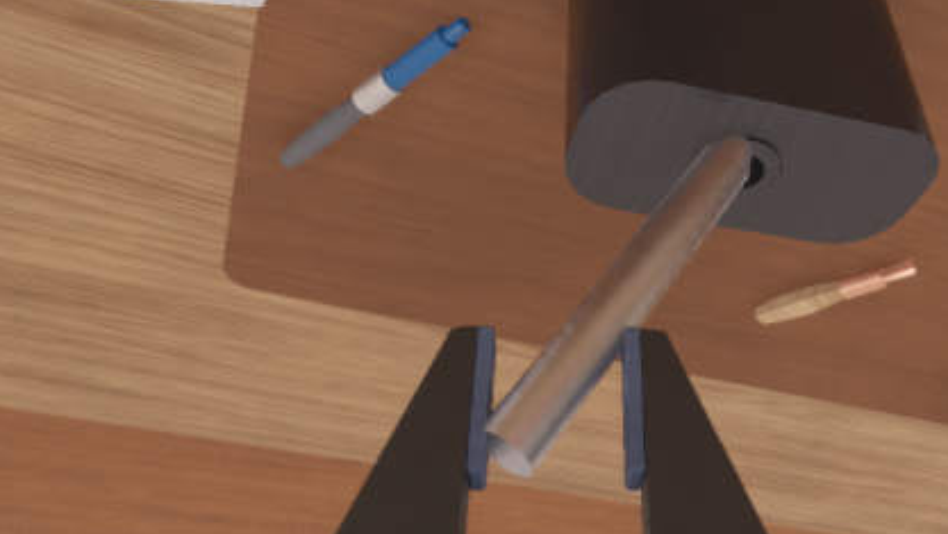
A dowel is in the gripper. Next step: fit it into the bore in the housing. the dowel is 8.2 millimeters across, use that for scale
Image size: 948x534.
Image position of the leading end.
(739, 145)
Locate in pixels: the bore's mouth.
(738, 172)
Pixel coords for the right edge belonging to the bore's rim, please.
(765, 168)
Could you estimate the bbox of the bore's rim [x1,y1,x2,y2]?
[711, 154, 765, 189]
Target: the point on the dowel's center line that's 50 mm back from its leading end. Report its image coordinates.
(562, 377)
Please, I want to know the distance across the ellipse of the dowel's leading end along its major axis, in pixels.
27 px
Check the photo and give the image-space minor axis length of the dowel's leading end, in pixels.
19 px
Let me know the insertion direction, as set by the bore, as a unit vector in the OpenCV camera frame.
[-0.02, -0.78, 0.62]
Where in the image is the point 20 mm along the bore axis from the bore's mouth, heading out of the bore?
(751, 267)
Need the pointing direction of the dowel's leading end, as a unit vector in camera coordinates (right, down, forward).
[0.52, -0.63, 0.58]
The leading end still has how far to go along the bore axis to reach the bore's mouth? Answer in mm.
5.0 mm
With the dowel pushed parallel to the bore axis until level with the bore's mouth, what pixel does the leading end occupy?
(736, 123)
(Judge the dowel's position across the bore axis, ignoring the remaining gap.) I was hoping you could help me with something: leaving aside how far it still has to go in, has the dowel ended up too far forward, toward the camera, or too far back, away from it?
forward
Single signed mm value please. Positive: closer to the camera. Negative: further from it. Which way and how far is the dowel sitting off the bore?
12.2
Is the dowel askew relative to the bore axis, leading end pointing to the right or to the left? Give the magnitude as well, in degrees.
Right, 31 degrees
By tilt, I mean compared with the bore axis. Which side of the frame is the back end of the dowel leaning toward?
Left
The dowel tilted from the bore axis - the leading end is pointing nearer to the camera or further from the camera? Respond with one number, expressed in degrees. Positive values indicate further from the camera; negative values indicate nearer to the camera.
+11
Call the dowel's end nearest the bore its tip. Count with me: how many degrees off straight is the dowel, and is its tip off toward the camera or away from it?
11 degrees, away from the camera.
